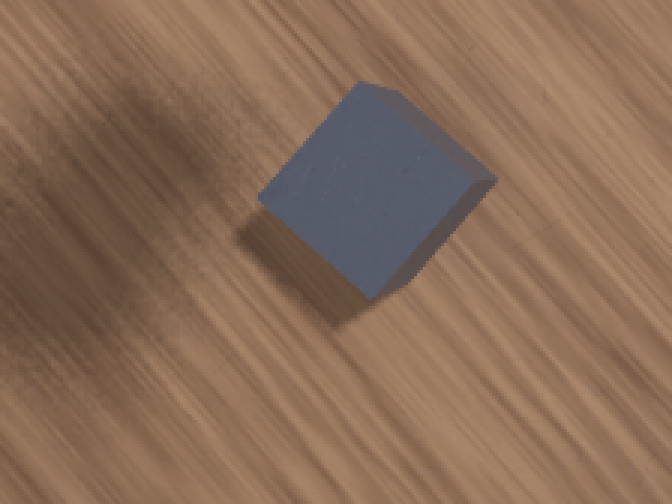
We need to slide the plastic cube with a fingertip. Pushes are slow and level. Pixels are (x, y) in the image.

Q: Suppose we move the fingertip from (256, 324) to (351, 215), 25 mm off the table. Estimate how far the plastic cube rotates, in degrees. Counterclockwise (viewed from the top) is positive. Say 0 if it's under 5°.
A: 0
